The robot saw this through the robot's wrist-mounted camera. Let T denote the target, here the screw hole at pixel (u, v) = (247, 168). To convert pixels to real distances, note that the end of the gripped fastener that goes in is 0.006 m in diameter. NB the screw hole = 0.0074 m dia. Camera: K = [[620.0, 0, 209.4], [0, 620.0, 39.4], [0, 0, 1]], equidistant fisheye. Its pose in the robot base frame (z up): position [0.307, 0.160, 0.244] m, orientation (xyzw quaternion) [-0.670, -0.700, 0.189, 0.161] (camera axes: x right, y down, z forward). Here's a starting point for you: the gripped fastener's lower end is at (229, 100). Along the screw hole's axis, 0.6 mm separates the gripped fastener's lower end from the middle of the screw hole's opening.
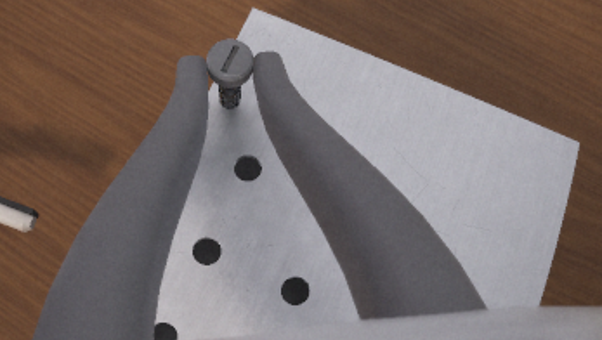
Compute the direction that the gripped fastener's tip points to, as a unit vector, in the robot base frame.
[0.00, 0.00, -1.00]

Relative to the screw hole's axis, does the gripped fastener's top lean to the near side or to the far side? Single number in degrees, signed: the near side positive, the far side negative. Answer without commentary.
0

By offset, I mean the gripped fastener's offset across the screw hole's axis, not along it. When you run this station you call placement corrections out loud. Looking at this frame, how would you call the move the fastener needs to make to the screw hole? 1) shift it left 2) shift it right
2

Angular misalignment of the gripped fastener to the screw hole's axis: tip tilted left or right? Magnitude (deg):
0°

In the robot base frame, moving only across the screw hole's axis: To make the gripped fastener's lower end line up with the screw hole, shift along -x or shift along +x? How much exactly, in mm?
19.3 mm +x

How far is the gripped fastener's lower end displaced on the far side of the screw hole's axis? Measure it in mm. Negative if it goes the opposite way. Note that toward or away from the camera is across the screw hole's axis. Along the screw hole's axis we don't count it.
+19.3

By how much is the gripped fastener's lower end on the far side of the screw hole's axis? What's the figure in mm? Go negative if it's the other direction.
+19.3
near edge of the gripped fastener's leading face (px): (229, 109)
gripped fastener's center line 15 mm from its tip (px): (230, 77)
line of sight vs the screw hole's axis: 17°
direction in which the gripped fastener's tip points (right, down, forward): [0.03, 0.48, 0.88]
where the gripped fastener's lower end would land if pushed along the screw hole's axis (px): (229, 100)
